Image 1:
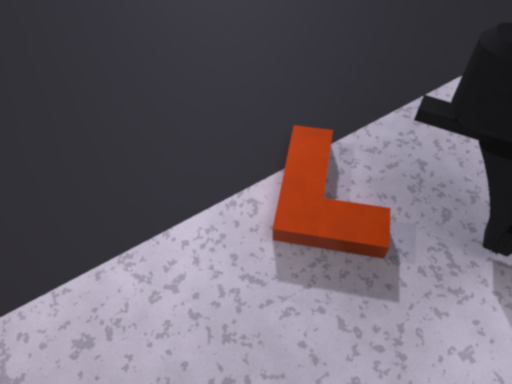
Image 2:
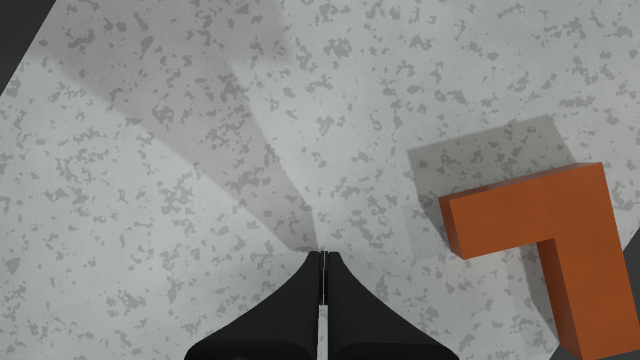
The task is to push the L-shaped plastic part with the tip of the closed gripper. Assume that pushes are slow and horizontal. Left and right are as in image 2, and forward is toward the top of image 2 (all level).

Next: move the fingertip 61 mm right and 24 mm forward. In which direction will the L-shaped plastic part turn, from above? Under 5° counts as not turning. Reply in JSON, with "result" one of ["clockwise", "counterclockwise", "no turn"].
{"result": "clockwise"}

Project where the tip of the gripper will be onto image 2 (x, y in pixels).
[477, 207]

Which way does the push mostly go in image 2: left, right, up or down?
right

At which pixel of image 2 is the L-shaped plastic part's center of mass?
[551, 245]

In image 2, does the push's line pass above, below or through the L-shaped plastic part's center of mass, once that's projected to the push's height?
Above it
